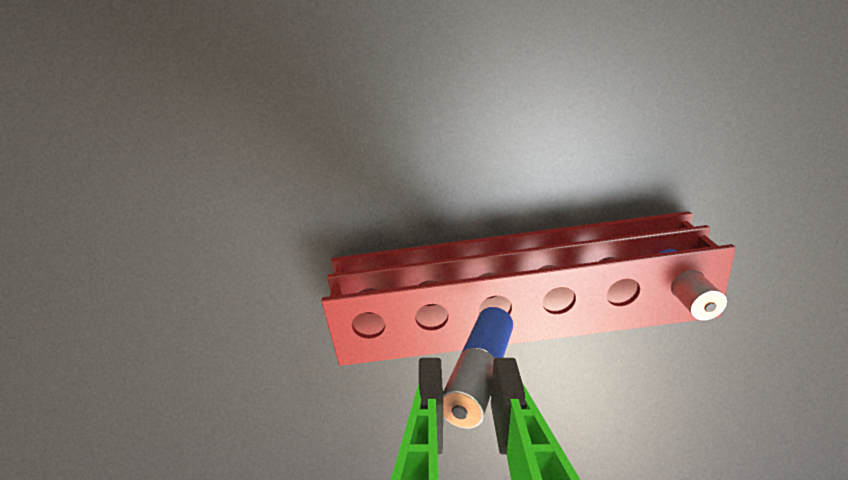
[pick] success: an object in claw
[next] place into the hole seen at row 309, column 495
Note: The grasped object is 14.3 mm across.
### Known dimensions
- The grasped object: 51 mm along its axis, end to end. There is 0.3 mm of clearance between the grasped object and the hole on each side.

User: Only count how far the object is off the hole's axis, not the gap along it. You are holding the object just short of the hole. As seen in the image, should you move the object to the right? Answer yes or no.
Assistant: Yes
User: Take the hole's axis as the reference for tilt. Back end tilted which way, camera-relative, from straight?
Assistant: Toward the camera.
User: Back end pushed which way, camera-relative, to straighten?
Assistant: Away from the camera.
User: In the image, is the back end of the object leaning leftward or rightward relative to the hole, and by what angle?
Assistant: Leftward, 21°
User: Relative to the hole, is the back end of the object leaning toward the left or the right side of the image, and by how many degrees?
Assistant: Toward the left side, 21 degrees
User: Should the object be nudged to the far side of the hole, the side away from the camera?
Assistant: Yes
